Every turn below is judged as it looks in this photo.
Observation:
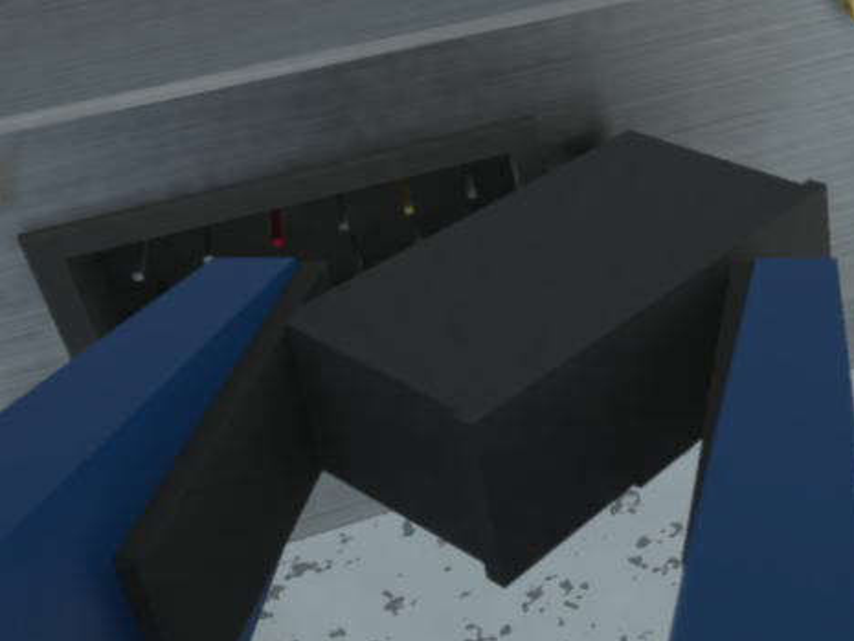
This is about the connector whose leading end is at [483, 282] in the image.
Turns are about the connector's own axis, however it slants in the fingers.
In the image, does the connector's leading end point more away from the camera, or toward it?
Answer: away
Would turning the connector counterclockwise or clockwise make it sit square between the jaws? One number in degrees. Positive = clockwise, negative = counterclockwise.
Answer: +3
